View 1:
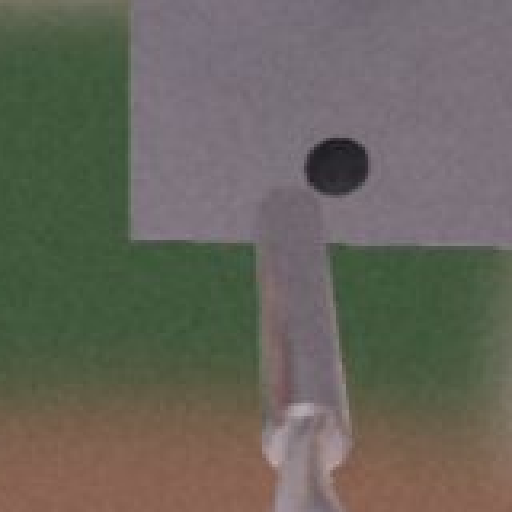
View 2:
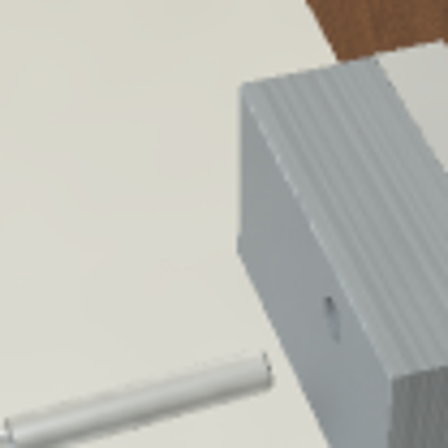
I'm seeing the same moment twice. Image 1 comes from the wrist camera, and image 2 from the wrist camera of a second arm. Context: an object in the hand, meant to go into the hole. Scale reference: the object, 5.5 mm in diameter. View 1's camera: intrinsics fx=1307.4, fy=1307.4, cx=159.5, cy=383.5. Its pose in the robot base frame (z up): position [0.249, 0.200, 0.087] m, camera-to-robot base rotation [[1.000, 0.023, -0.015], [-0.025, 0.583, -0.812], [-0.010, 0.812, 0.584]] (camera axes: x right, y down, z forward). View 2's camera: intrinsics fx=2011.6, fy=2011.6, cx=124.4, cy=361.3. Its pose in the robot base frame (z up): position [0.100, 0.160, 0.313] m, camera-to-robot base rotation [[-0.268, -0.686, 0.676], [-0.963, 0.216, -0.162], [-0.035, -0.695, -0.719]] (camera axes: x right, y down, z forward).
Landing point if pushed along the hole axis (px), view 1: (281, 159)
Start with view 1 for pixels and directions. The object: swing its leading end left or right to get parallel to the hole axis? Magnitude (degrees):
Left, 1 deg
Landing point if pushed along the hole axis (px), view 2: (346, 350)
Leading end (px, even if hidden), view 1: (287, 213)
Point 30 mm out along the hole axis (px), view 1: (373, 360)
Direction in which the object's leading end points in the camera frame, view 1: [0.05, -0.55, 0.84]
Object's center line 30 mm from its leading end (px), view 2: (26, 435)
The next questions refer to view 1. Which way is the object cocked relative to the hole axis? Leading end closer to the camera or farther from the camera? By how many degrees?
Farther, 3 deg
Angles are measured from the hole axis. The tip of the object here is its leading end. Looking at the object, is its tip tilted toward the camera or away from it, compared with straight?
away
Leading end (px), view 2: (267, 368)
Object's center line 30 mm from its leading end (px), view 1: (305, 424)
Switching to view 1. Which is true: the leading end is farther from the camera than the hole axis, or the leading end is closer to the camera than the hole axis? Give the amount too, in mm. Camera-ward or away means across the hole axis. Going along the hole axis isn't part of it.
Closer, 2 mm
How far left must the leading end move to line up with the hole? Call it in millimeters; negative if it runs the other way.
-5
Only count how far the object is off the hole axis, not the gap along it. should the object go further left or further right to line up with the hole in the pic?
further right
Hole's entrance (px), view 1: (337, 167)
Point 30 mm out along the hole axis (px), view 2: (95, 372)
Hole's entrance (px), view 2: (332, 319)
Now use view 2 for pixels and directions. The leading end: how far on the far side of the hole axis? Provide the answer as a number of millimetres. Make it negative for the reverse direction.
-3
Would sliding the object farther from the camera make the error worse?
No
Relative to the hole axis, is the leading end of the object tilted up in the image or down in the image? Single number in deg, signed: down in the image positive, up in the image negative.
-3
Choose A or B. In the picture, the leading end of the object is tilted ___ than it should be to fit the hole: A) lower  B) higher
B
